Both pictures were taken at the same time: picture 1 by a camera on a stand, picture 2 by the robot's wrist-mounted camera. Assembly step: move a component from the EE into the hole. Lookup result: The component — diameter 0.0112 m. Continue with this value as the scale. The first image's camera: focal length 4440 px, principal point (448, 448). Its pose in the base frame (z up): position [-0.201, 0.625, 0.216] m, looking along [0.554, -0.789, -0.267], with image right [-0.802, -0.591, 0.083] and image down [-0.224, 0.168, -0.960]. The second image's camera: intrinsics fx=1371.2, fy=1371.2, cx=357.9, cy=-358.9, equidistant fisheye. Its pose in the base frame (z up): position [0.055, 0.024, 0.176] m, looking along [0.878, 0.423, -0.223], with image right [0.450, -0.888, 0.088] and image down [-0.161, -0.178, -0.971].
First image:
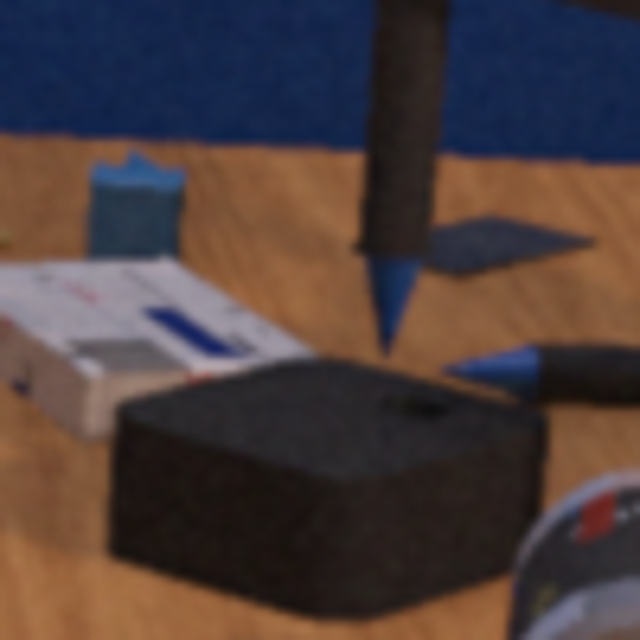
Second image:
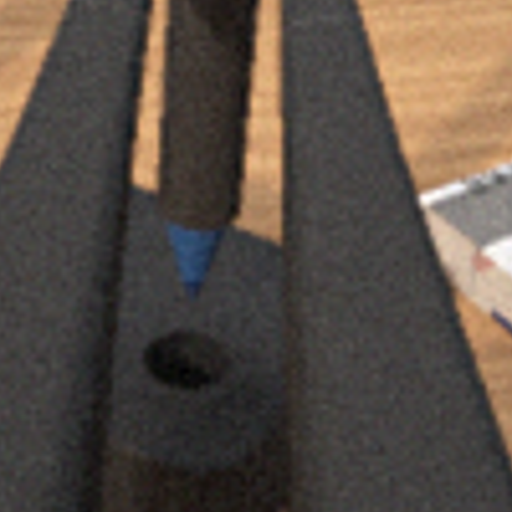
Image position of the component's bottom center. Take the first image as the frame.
(385, 356)
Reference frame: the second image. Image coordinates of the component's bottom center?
(192, 297)
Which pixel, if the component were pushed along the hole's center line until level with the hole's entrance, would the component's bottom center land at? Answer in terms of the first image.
(381, 403)
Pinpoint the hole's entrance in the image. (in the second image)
(186, 359)
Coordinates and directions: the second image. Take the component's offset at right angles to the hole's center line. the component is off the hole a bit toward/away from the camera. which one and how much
away, 5 mm
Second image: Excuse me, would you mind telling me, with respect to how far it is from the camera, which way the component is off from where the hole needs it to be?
Too far from the camera
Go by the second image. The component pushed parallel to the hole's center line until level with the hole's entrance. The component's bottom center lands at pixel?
(191, 336)
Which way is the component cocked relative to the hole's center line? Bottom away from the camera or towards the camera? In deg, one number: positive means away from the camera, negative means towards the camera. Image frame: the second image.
0
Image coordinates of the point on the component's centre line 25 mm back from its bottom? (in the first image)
(398, 193)
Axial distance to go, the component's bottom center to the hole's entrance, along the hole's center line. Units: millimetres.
7 mm
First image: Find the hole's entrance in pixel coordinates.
(412, 408)
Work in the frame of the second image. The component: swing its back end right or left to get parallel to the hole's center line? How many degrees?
1 degree left
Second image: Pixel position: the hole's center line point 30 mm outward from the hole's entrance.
(193, 187)
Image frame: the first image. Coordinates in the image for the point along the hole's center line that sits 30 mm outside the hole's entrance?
(428, 214)
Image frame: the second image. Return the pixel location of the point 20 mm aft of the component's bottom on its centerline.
(200, 182)
